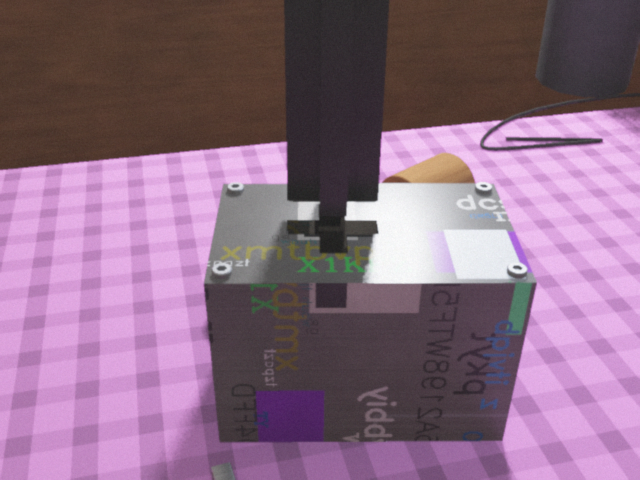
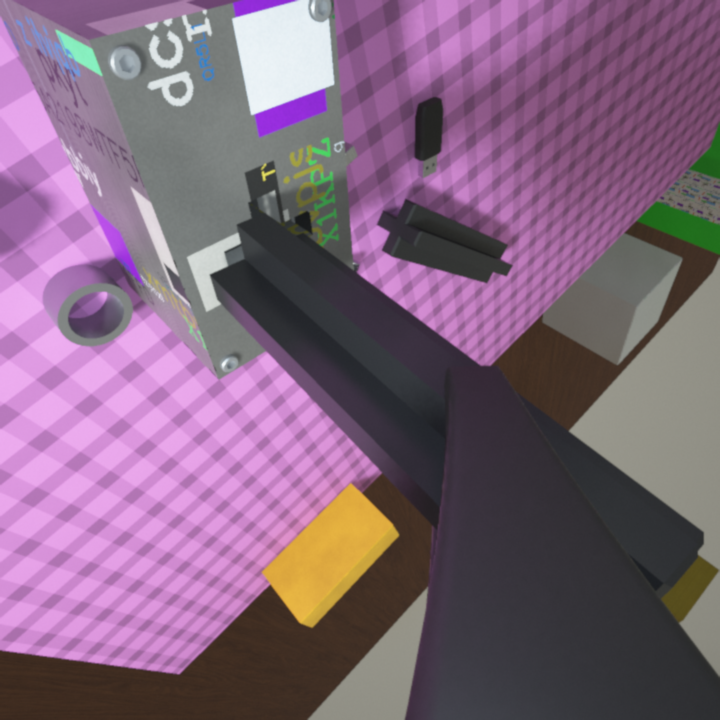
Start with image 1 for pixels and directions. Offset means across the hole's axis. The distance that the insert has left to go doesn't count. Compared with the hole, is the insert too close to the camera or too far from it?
Too far
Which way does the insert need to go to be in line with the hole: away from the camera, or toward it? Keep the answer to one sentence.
It needs to go toward the camera.
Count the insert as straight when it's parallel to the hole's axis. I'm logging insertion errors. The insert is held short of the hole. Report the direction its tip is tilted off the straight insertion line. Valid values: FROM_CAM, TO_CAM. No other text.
TO_CAM
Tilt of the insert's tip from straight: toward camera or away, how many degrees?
Toward, 3°
